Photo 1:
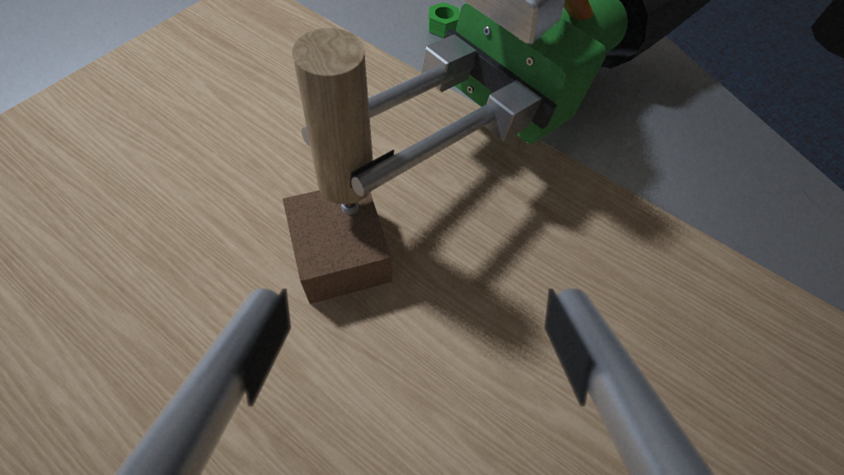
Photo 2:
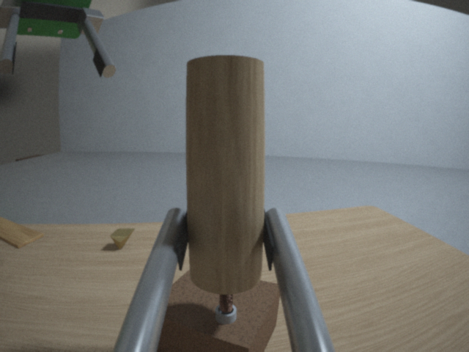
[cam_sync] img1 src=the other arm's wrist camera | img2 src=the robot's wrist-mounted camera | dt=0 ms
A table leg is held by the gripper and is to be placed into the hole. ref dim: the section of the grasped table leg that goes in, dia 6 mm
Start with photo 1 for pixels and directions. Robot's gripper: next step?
It's lined up and straight, so push it straight in.
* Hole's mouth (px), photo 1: (349, 202)
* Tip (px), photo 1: (349, 202)
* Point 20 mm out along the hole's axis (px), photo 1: (346, 181)
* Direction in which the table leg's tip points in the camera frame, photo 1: [-0.06, 0.50, 0.87]
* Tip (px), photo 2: (226, 308)
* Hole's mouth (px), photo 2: (225, 309)
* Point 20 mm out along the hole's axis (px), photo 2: (225, 274)
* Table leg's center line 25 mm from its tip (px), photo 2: (225, 263)
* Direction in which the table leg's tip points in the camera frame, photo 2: [0.00, 0.97, 0.23]
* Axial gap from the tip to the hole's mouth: 0.6 mm
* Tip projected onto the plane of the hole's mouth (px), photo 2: (226, 309)
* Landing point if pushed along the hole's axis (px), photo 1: (349, 202)
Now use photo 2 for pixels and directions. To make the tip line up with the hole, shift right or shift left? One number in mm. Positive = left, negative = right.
0.1
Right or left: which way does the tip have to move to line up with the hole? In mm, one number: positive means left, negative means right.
0.1
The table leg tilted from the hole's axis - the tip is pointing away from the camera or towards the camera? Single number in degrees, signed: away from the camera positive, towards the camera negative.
0
